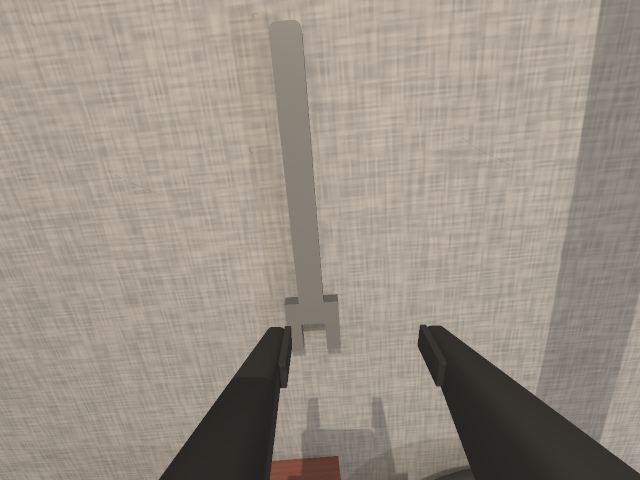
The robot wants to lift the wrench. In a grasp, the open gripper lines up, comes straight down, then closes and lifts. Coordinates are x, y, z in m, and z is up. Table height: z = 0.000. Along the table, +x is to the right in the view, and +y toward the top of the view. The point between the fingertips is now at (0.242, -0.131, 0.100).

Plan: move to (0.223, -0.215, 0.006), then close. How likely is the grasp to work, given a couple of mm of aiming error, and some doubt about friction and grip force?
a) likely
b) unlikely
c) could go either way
b

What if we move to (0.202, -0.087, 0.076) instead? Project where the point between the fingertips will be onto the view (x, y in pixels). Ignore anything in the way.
(225, 173)

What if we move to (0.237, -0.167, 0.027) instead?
(328, 307)

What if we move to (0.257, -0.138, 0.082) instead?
(390, 321)

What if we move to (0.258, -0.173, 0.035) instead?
(368, 324)

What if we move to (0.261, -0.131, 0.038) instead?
(380, 254)

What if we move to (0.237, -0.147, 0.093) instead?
(335, 363)

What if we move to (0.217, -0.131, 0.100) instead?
(271, 334)

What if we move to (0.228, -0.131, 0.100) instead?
(308, 335)
